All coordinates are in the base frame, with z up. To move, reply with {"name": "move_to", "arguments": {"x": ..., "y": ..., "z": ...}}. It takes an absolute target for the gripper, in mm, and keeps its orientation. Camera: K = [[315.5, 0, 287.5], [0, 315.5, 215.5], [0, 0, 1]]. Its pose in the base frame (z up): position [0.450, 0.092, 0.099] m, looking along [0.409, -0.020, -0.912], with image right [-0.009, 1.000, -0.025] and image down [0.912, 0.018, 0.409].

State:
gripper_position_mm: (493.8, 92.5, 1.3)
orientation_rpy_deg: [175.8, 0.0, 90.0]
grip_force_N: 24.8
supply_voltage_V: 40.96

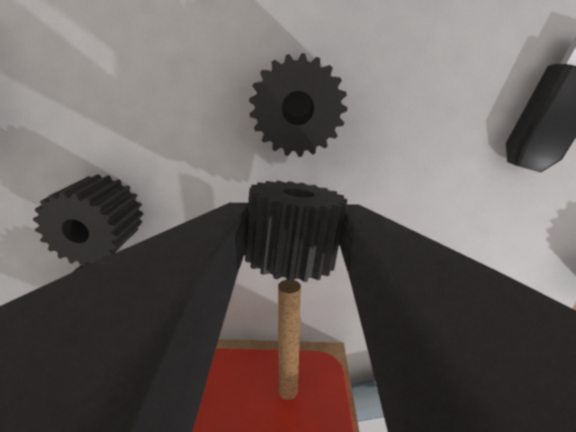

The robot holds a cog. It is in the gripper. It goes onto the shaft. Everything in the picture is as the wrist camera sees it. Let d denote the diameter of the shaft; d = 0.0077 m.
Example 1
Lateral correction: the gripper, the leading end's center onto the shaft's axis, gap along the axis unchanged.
{"name": "move_to", "arguments": {"x": 493.8, "y": 92.6, "z": -0.2}}
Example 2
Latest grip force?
24.8 N
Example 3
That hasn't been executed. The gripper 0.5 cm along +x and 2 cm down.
{"name": "move_to", "arguments": {"x": 498.8, "y": 92.5, "z": -18.7}}
